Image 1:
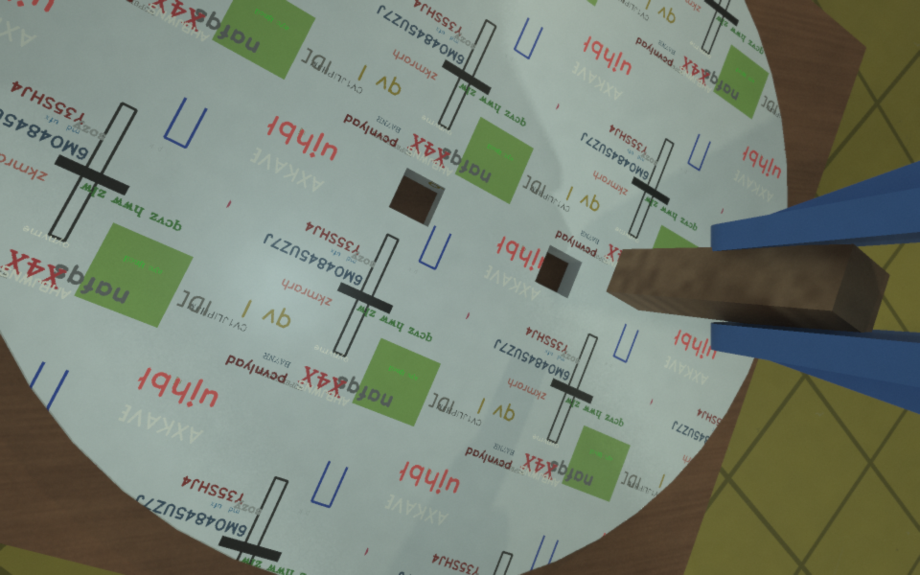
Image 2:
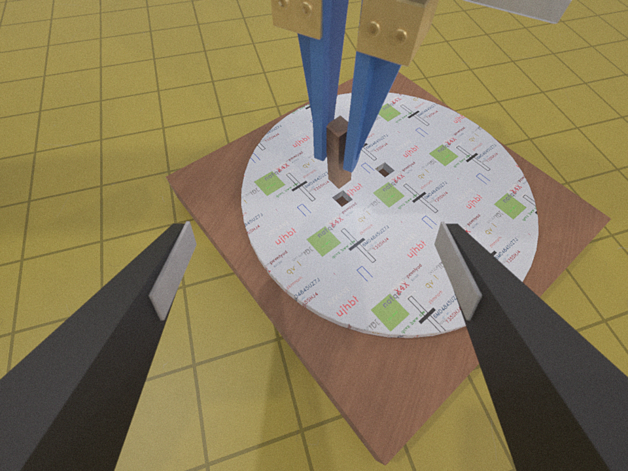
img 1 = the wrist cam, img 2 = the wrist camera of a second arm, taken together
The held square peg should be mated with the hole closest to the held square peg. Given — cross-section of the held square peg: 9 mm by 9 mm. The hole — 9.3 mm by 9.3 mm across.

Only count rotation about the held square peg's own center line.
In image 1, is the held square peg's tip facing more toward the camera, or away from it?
away
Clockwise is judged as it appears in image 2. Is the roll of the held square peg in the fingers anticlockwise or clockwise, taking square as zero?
clockwise
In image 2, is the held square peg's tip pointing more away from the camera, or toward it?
away
